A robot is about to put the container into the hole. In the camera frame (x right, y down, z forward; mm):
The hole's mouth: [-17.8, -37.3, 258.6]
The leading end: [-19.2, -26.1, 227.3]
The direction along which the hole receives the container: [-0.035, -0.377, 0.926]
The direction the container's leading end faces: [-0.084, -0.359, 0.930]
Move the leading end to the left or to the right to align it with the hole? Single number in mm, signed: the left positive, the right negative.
-2.6
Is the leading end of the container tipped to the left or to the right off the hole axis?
Left
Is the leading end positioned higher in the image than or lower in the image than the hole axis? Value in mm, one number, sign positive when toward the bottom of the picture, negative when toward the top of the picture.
-1.4
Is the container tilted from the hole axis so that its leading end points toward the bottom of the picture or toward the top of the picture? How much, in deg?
Down, 1.0°
